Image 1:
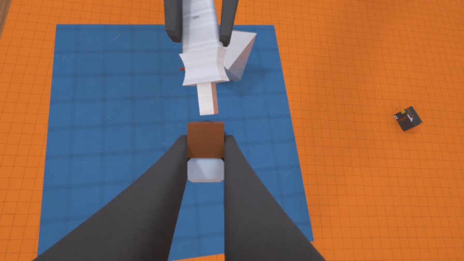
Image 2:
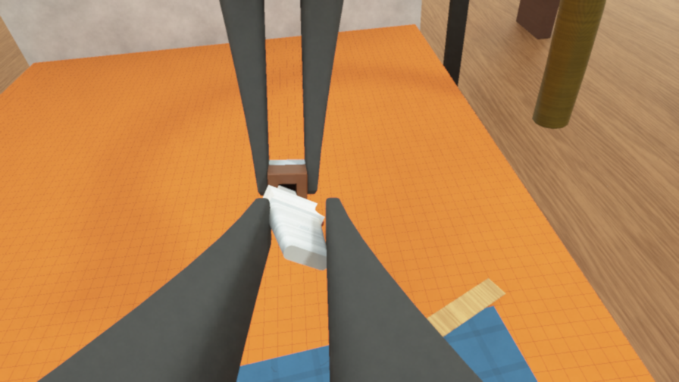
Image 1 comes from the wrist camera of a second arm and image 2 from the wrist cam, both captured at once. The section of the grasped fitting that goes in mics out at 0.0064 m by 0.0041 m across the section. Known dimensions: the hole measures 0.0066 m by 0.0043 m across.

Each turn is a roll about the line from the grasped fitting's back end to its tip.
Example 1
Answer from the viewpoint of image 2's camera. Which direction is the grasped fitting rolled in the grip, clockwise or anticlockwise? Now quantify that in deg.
25° clockwise
